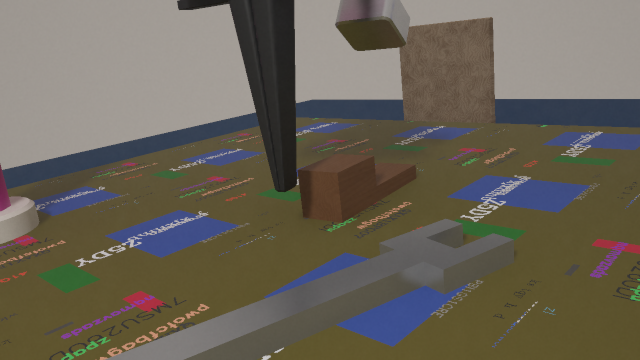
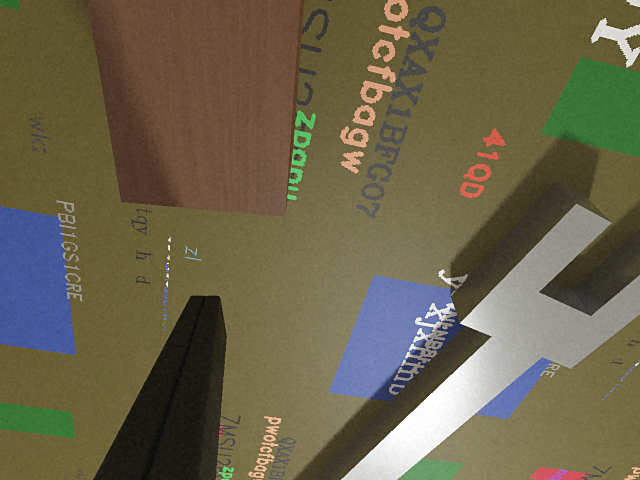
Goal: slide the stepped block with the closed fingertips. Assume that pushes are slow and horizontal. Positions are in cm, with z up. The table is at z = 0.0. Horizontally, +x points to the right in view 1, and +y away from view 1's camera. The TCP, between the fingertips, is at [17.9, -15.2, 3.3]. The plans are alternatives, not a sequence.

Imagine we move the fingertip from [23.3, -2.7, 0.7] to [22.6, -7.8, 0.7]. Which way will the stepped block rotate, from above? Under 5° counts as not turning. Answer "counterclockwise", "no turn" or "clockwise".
clockwise

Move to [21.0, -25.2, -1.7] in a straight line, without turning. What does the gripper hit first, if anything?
The table

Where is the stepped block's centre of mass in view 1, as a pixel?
[352, 184]

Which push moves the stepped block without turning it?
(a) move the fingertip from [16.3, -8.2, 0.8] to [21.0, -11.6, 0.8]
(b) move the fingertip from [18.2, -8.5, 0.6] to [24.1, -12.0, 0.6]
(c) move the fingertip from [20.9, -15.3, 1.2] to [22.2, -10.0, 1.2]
(c)

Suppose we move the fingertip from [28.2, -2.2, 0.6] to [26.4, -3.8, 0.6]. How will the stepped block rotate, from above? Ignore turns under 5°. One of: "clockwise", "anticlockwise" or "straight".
straight

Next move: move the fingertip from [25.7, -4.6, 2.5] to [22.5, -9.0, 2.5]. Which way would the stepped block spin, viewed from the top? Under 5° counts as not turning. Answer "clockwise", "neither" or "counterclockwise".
neither

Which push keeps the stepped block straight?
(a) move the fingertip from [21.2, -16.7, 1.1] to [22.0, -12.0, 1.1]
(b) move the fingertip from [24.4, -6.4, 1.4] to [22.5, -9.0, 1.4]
(b)

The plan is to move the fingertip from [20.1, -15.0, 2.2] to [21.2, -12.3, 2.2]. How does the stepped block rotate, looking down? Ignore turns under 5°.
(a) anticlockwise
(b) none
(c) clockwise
b

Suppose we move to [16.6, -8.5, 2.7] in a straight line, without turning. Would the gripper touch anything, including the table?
No
